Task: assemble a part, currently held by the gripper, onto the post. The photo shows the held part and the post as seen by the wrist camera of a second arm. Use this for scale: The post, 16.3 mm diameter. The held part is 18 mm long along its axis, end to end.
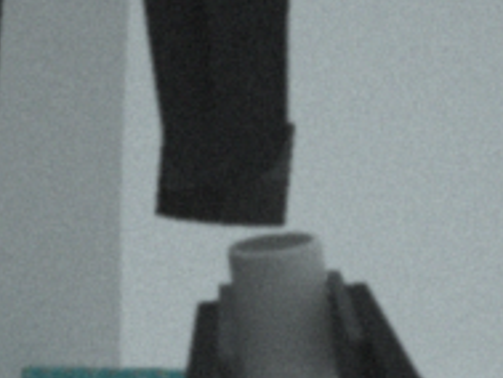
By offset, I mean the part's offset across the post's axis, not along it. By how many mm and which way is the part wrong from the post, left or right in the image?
8.7 mm left

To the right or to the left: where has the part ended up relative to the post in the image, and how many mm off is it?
To the left, 8.7 mm

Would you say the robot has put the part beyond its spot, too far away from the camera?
Yes

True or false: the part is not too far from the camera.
False

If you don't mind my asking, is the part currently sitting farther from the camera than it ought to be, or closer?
farther

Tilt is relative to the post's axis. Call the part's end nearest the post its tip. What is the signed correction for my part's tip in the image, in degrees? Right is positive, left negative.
13°

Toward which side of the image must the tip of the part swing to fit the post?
Right

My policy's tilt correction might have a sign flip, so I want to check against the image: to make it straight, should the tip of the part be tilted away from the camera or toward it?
The tip should be tilted away from the camera.

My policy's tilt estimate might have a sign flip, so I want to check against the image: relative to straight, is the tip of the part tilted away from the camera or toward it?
The tip is tilted toward the camera.
